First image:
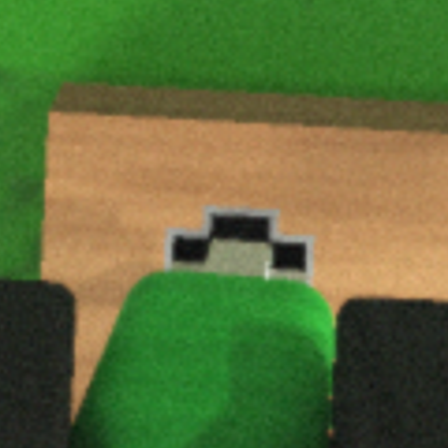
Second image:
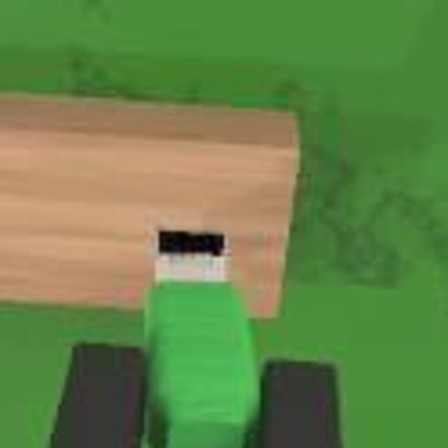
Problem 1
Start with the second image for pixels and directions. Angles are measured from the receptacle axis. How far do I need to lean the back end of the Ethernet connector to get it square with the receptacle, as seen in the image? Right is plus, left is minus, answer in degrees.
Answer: -4.3°
